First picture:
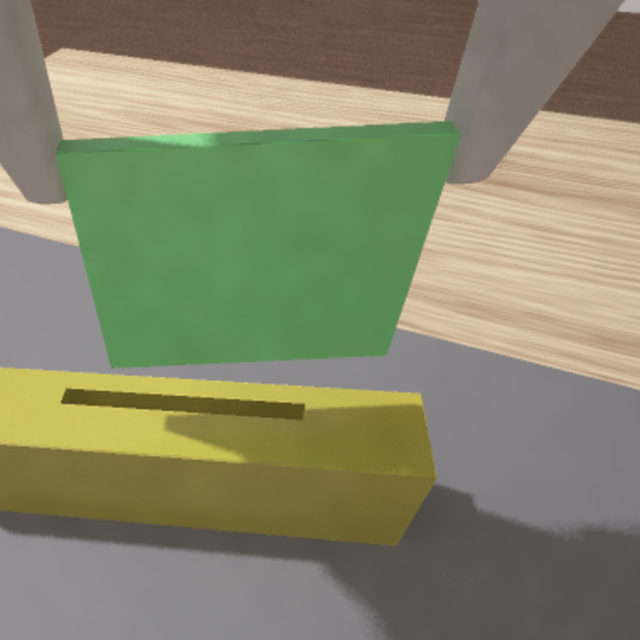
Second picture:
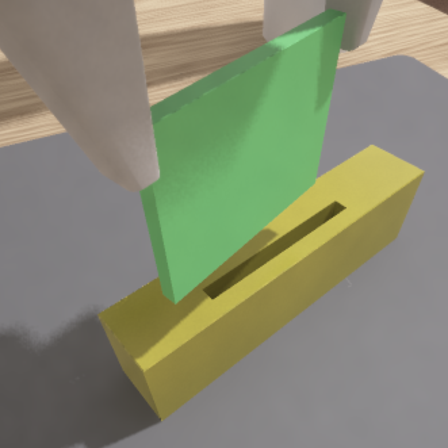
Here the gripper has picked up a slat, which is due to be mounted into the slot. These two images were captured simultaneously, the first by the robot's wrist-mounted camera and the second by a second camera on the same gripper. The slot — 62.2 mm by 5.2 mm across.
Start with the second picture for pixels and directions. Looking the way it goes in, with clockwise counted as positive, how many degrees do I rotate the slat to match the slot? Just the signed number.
+8
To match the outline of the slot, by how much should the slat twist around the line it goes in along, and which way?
Clockwise, 8°.
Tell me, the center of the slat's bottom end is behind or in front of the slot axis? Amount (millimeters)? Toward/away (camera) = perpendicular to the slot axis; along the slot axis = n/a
In front, 13 mm
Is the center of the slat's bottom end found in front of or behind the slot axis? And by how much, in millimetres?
In front, 13 mm
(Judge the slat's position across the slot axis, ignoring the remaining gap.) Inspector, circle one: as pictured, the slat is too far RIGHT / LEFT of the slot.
Left
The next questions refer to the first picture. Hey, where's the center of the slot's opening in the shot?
(181, 403)
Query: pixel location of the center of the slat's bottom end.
(248, 355)
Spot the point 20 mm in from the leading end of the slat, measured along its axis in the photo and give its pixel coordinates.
(250, 283)
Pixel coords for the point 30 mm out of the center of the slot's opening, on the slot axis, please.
(171, 312)
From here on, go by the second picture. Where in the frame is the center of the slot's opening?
(279, 245)
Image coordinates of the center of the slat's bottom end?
(247, 233)
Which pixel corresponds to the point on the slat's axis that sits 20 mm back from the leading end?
(249, 175)
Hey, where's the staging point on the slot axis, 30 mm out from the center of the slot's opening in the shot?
(288, 170)
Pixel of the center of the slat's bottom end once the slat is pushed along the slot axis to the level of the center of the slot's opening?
(246, 272)
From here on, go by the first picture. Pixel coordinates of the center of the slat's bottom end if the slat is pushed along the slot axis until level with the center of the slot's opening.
(246, 403)
